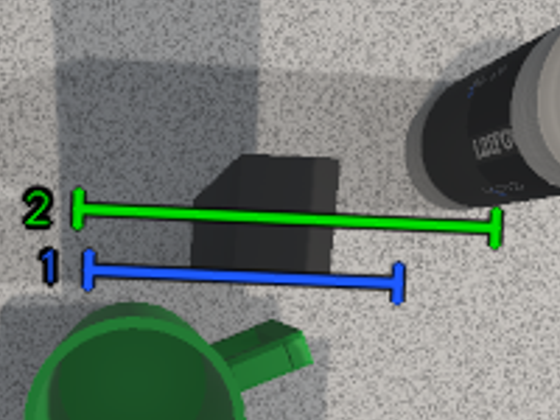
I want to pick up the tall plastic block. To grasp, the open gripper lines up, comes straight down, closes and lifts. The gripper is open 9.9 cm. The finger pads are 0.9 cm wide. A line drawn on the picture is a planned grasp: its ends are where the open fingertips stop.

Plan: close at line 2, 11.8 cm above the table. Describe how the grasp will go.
The fingers miss it, and close on air.
